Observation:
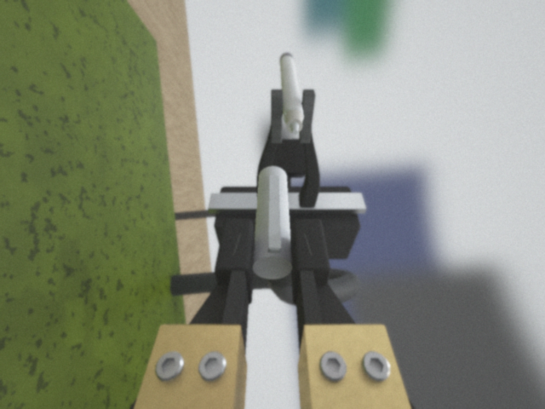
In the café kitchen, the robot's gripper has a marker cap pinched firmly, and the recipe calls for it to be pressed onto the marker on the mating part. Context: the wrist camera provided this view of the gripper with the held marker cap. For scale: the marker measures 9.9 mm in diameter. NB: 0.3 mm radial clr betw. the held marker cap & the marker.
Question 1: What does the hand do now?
Tilt the marker cap's tail end 3° away from the camera, pivoting on its leading end. Shift the marker cap 12 mm right and 4 mm towards the camera. Then slide it straight on.

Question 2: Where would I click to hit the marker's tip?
x=295, y=132

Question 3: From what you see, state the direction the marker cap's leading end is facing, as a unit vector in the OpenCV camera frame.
[0.00, -0.67, 0.74]

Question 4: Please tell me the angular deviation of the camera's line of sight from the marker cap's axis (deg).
36°

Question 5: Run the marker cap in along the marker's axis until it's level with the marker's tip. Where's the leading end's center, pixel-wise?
x=272, y=140

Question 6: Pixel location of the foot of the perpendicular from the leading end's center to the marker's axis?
x=299, y=168
